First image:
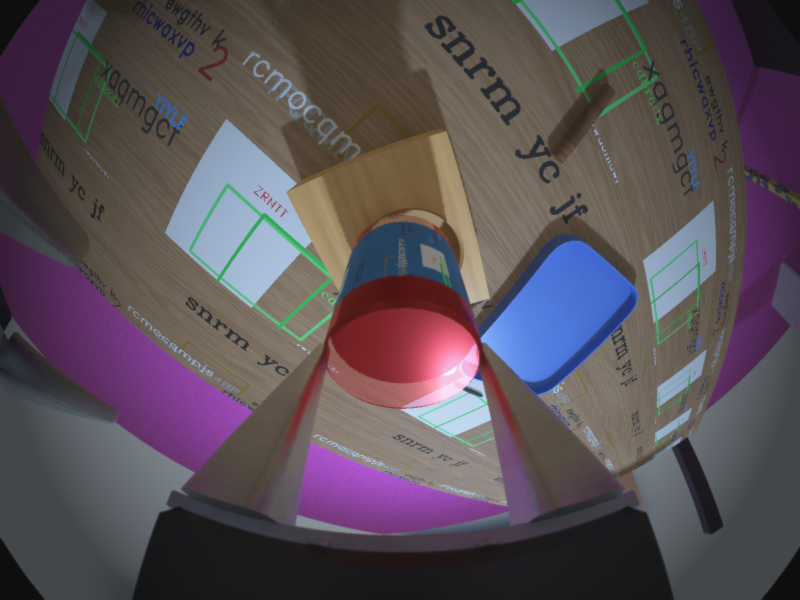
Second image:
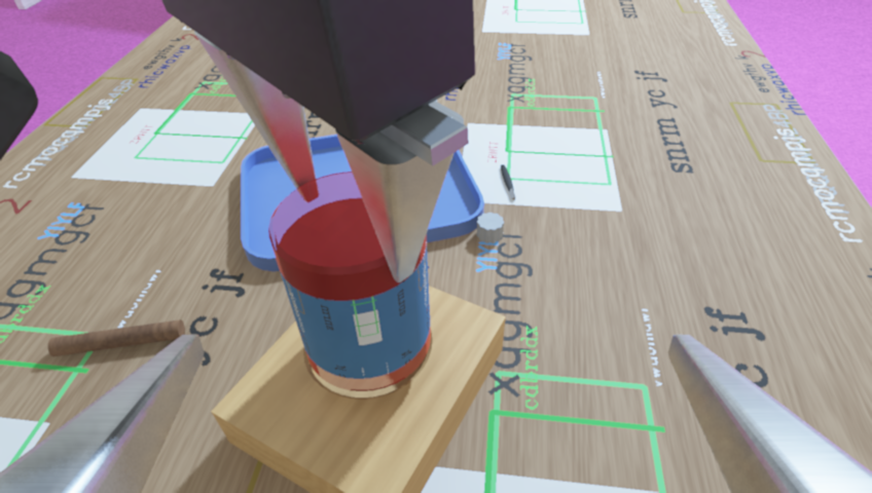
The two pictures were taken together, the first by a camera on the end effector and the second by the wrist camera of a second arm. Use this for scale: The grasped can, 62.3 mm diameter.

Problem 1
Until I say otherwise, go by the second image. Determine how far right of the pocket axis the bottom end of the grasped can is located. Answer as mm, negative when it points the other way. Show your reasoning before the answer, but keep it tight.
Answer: Leading end at (369, 338), pocket at (368, 341)
Gap along the axis ≈ 10.8 mm
Pushed straight in, it lands at (371, 351)
Its miss has a component of 1.3 px right
Scale that way ≈ 1.95 px/mm
Offset = 1.3 / 1.95 = 0.7 mm
=> 0.7
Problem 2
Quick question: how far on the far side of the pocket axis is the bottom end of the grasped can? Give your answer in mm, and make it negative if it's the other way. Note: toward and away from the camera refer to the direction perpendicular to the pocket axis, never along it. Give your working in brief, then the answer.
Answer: The second image: leading end at (369, 338), pocket at (368, 341)
The first image: leading end at (402, 262), pocket at (412, 257)
Let g be the gap along the axis, d the offset away from the second image's camera, and s the offset to the right in the second image
s ≈ 0.7 mm
In the second image it looks 1.4 mm out along the axis: 0.6 g + 0.8 d = 1.4
In the first image it looks -5.8 mm across the axis (right is positive): 0.85 d - 0.53 s = -5.8
Solving: g = 10.8 mm, d = -6.4 mm
=> -6.4
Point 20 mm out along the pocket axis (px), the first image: (413, 273)
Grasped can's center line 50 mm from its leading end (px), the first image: (402, 315)
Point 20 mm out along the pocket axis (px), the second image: (363, 317)
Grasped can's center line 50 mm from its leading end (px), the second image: (356, 269)
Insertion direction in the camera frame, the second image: [0.02, 0.72, 0.69]
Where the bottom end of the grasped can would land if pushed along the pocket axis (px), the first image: (402, 254)
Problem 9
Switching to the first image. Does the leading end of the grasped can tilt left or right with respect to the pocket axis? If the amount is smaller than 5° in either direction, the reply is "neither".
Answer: neither
